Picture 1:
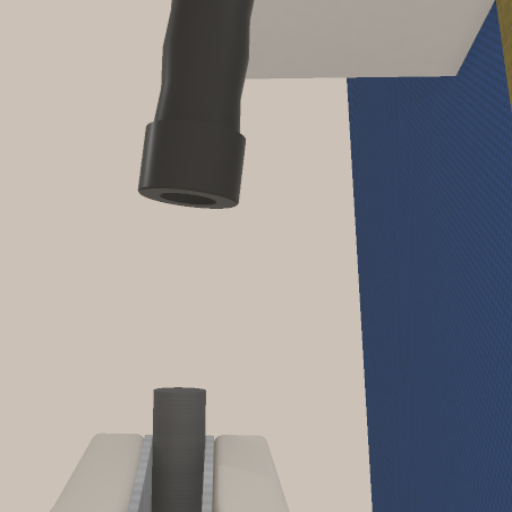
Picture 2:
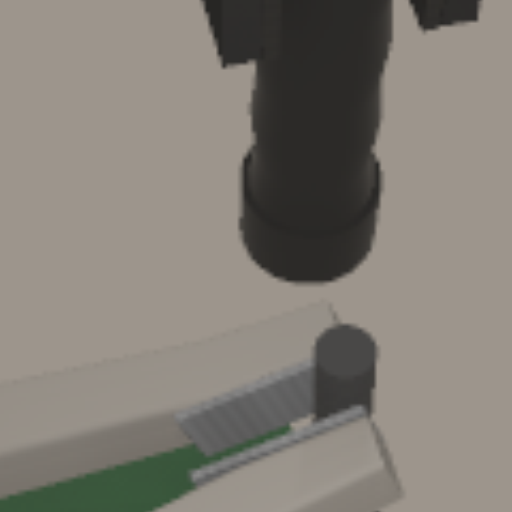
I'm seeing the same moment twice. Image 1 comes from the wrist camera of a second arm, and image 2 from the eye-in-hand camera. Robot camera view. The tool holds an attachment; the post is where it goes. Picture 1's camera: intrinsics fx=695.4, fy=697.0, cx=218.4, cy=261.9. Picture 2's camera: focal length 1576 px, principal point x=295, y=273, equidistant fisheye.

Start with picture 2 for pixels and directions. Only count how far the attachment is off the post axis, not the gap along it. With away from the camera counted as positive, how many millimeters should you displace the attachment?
2.9 mm

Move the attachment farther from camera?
Yes

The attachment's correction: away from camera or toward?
Away from the camera.

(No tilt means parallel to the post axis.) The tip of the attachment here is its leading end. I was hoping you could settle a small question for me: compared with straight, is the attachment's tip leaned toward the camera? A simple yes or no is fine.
No

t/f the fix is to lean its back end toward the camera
false

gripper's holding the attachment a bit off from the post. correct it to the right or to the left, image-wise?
to the right

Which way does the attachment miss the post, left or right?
left

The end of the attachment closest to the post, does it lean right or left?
It leans left.
